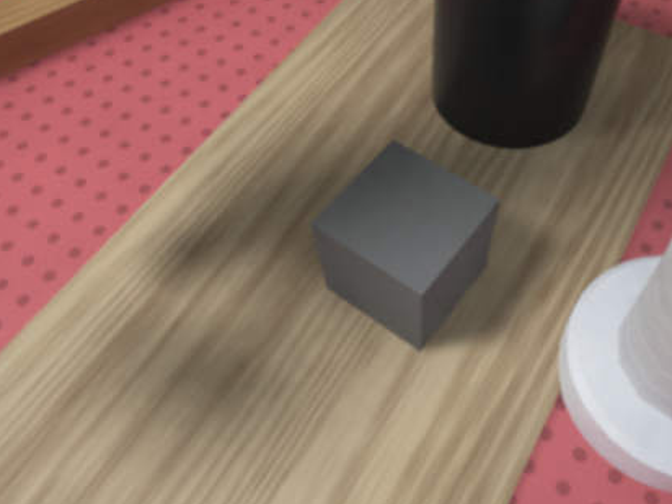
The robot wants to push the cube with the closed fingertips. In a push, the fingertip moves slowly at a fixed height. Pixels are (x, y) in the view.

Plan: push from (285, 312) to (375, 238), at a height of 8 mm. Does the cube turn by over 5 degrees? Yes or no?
Yes

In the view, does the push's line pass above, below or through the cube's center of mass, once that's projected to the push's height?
Above it

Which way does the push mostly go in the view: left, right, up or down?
right
